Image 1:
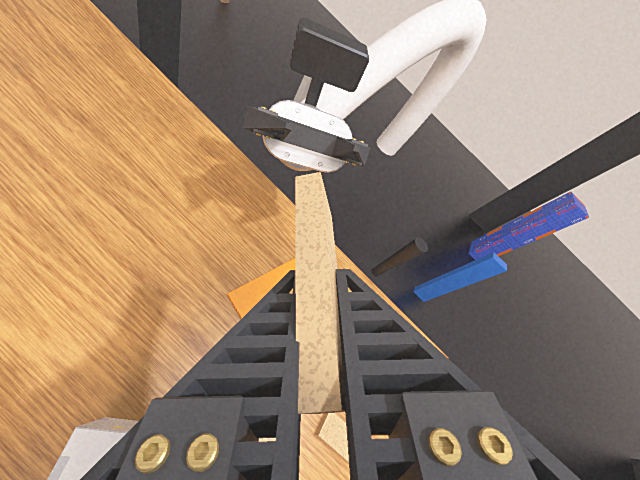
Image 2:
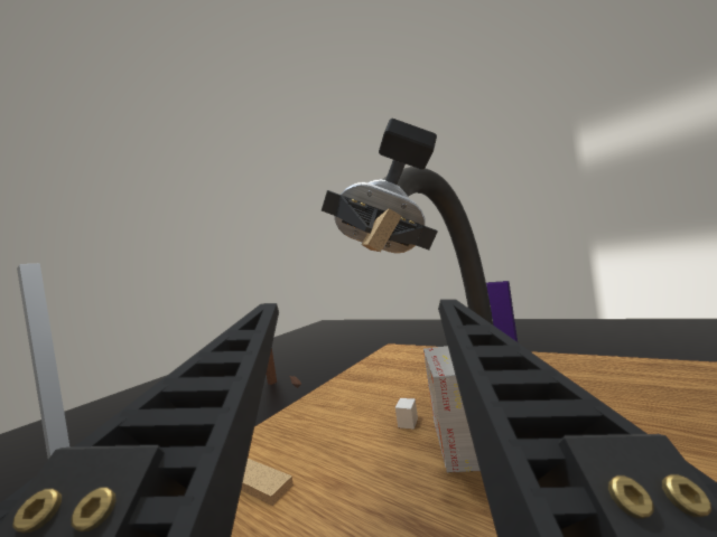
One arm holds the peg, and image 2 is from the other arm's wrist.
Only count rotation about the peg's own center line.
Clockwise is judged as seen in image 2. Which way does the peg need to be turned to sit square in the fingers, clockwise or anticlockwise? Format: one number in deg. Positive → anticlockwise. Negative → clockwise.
10.6

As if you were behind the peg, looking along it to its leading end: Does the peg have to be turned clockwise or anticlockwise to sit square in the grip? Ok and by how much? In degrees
10.6° clockwise

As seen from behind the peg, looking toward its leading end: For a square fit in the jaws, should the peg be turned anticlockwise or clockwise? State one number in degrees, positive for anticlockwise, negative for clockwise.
-10.6
